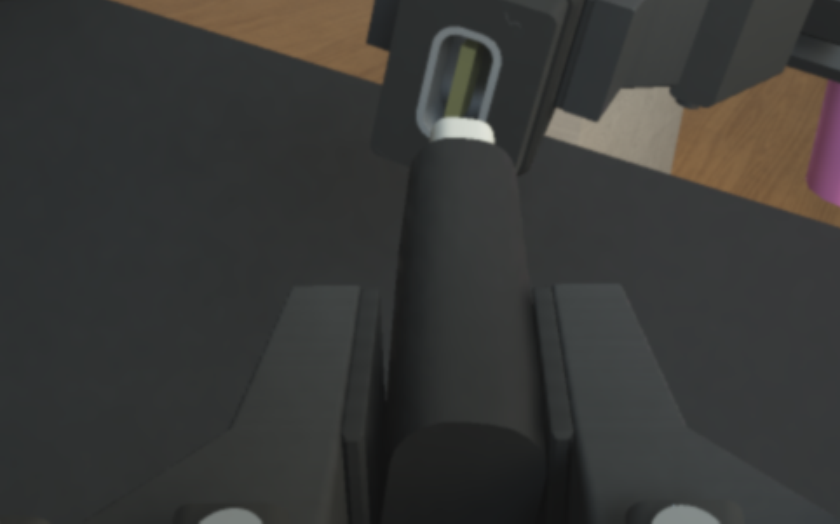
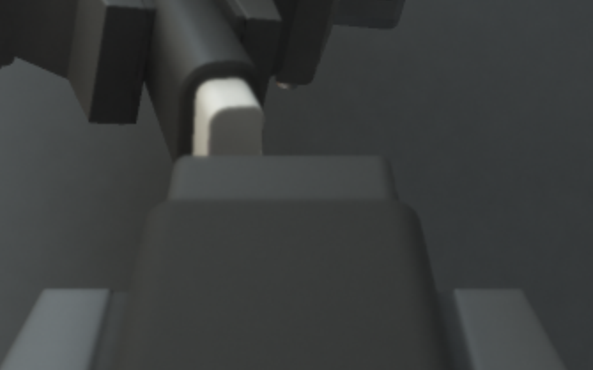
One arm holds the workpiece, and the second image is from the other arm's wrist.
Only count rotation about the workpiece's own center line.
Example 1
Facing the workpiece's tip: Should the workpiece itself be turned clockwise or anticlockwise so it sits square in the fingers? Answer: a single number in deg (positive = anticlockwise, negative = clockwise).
-8
